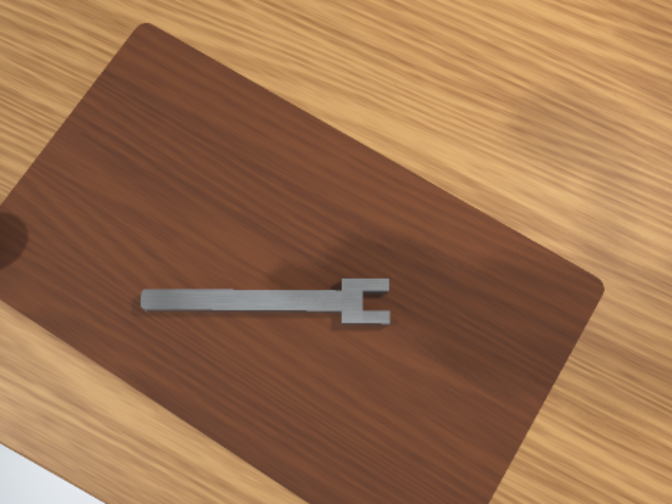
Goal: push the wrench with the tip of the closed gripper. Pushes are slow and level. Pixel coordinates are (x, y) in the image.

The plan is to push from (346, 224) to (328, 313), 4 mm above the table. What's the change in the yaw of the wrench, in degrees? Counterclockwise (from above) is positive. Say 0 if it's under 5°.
-16
